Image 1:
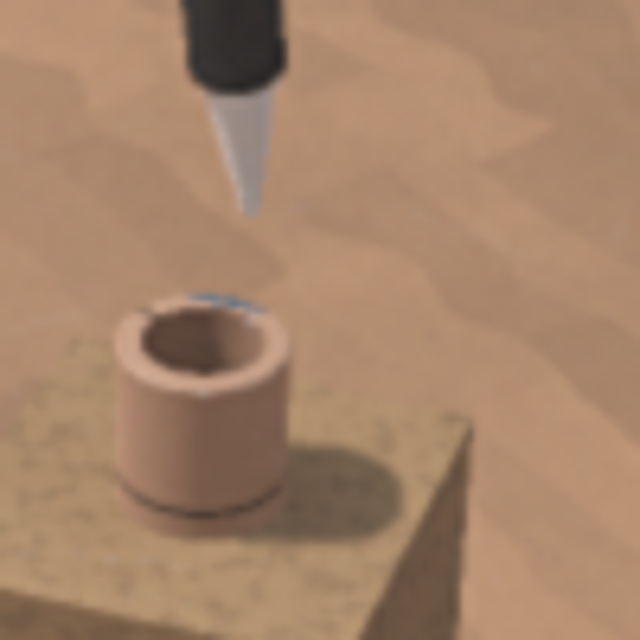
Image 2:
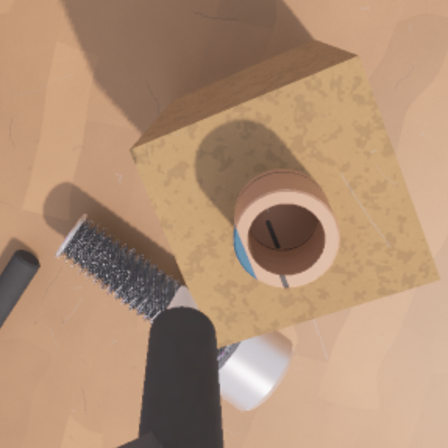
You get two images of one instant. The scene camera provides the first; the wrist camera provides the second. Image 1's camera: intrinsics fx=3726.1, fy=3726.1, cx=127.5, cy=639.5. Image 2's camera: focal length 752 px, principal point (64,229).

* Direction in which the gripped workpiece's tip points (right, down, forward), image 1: [0.10, 0.79, 0.61]
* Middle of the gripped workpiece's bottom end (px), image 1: (251,212)
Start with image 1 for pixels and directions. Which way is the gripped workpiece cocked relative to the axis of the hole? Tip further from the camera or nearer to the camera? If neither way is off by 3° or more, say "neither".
neither
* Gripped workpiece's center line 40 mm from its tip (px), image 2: (181,404)
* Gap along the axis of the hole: 4.2 mm
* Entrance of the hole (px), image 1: (203,340)
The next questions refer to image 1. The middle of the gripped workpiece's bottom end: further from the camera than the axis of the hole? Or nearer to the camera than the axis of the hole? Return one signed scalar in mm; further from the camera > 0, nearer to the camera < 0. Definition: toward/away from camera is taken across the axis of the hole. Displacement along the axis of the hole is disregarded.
20.5
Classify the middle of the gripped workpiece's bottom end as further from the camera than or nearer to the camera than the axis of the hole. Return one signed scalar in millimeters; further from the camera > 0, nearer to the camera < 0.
20.5
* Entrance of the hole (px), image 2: (285,239)
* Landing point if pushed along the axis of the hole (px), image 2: (185,282)
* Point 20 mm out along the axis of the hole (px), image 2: (291,273)
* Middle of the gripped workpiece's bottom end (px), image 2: (183,290)
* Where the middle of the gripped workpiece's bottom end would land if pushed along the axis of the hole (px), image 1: (251,244)
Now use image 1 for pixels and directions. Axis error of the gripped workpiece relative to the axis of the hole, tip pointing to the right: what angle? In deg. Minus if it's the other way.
6
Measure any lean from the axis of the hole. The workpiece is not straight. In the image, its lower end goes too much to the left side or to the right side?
right
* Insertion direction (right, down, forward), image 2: [0.23, -0.27, 0.94]
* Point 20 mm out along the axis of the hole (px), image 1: (206,185)
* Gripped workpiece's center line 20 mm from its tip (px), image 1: (237,59)
